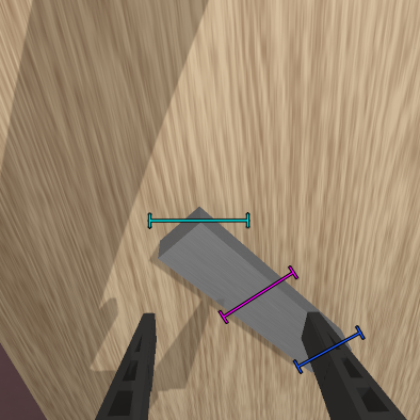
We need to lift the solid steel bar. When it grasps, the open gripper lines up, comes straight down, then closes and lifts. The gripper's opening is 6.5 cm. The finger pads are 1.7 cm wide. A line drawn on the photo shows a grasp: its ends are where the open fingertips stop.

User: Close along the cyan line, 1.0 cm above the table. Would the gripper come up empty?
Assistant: Yes.
